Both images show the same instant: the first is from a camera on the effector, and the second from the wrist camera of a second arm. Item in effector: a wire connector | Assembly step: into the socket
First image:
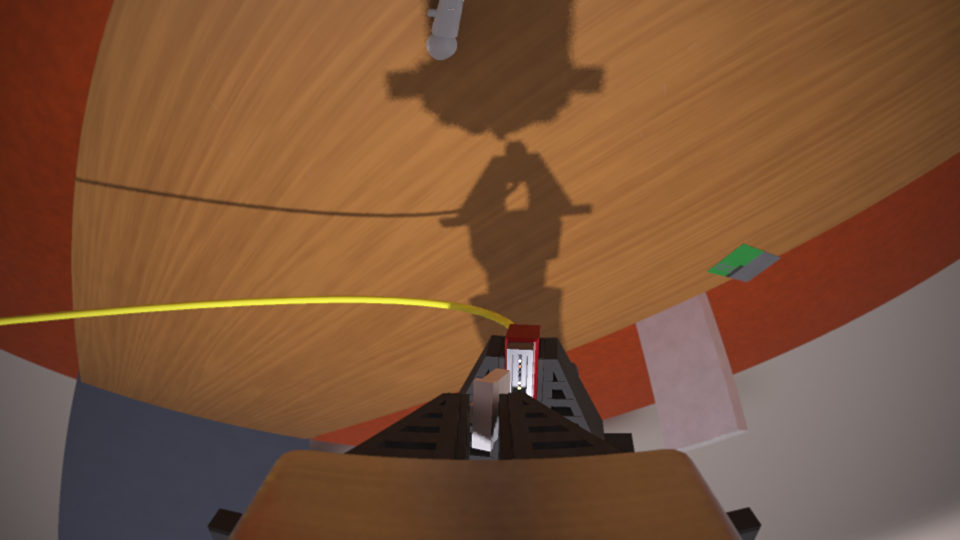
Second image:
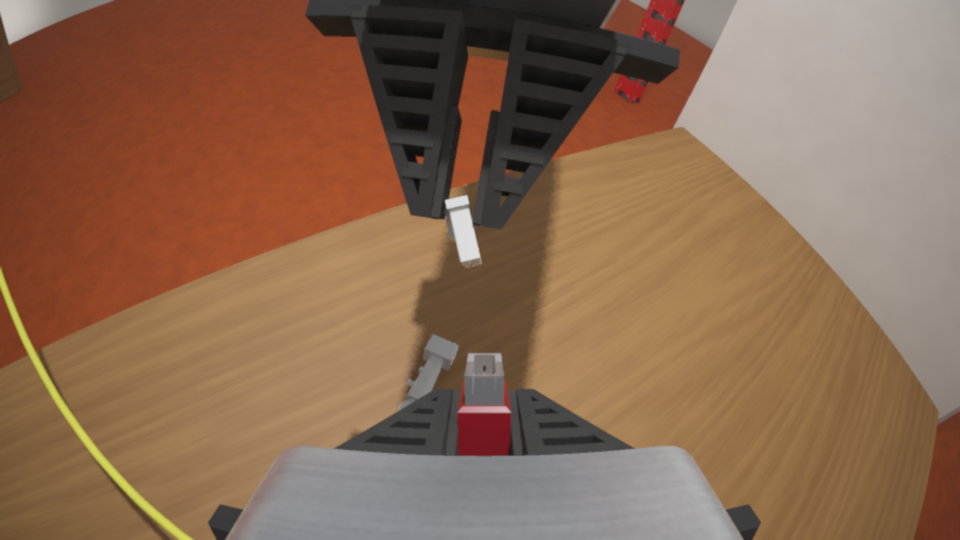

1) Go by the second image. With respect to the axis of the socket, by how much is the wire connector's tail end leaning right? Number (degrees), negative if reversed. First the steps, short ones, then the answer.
Leading end at (472, 263)
10 mm back along its center line: (463, 223)
If it were straight, that would be at (472, 222)
The difference has a component of 9.2 px left
At about 4.14 px/mm, that's 9.2 / 4.14 = 2.2 mm
Its tail end leans asin(2.2 / 10) = 13° that way, so its leading end points right
Answer: -13
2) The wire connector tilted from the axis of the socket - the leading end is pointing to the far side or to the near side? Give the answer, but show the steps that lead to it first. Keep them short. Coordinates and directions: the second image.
If it were straight, the wire connector would be seen about 88° from end-on
It's seen about 95° from end-on
Its tail end leans 95 - 88 = 7° to the far side, so its leading end points to the near side
Answer: near side
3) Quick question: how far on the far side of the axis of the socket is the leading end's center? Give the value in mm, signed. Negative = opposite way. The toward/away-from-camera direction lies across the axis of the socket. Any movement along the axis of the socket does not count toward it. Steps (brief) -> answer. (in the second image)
The second image: leading end at (472, 263), socket at (484, 363)
The first image: leading end at (501, 398), socket at (519, 379)
Let g be the gap along the axis, d the offset away from the second image's camera, and s the offset to the right in the second image
s ≈ -2.9 mm
In the second image it looks 23.6 mm out along the axis: 0.97 g + 0.25 d = 23.6
In the first image it looks 6.0 mm out along the axis: 0.42 g - 0.9 d - 0.15 s = 6.0
Solving: g = 23.1 mm, d = 4.6 mm
Answer: 4.6
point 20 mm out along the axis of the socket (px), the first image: (513, 407)
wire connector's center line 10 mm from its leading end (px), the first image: (488, 410)
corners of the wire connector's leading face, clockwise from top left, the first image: (495, 367), (511, 370), (508, 427), (493, 424)
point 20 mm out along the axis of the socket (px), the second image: (484, 278)
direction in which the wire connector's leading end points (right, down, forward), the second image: [0.22, 0.97, -0.07]
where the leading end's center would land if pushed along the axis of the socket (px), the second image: (472, 358)
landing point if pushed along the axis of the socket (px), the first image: (510, 366)
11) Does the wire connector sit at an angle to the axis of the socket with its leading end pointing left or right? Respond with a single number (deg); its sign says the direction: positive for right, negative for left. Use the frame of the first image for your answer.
14
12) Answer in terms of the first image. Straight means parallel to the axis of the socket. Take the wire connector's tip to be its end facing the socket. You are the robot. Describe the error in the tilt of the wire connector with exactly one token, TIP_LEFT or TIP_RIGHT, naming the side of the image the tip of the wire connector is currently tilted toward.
TIP_RIGHT
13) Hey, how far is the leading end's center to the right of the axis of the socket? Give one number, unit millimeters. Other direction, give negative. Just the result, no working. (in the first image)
-3.8
